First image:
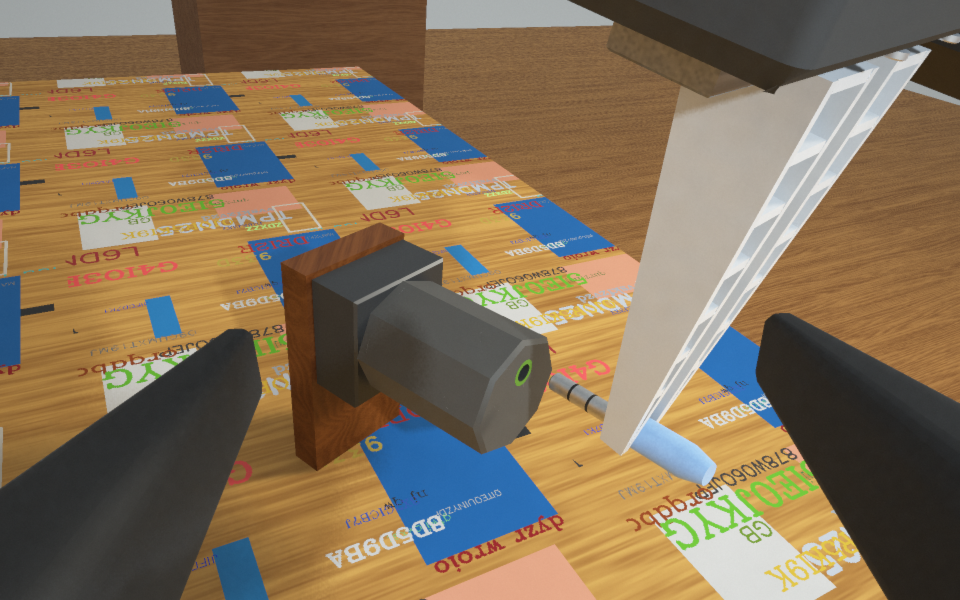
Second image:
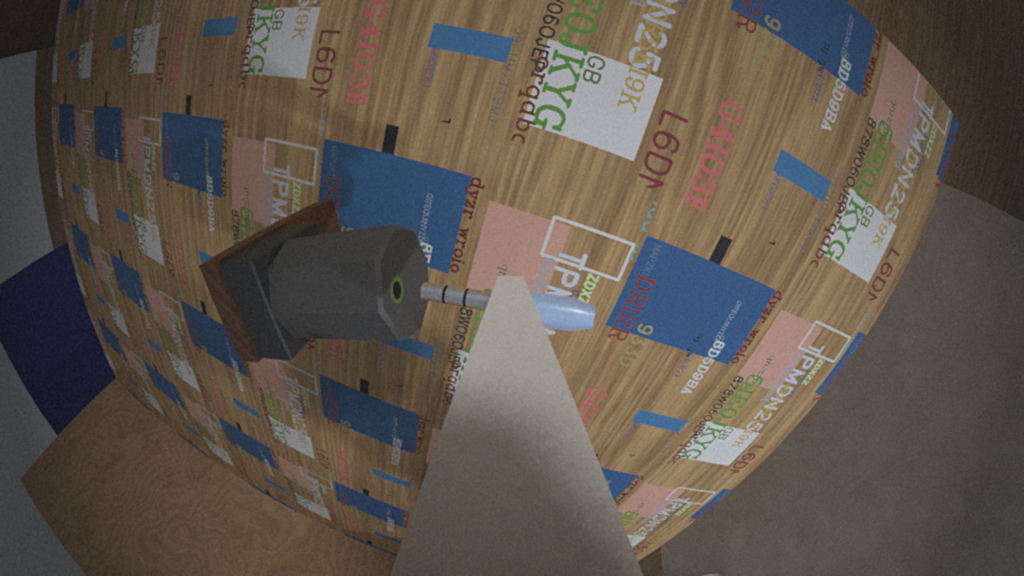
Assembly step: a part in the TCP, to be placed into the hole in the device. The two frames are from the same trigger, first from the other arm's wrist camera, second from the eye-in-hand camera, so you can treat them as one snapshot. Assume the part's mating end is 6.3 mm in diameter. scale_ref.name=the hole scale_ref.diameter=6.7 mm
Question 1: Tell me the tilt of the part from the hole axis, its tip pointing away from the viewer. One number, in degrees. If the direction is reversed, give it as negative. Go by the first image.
10

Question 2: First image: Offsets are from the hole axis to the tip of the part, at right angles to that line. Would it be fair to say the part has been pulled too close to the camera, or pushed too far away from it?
pulled

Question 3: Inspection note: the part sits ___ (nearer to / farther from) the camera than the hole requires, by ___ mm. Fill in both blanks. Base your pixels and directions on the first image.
Nearer to, 1 mm
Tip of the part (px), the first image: (553, 380)
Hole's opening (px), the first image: (523, 372)
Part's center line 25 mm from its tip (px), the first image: (611, 415)
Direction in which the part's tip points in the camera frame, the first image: [-0.67, -0.38, 0.64]
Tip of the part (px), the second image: (421, 290)
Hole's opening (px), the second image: (397, 290)
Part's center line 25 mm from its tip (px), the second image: (489, 301)
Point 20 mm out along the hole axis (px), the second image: (447, 288)
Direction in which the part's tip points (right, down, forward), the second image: [-0.97, -0.15, 0.17]
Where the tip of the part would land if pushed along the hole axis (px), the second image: (393, 291)
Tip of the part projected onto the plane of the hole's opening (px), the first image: (525, 365)
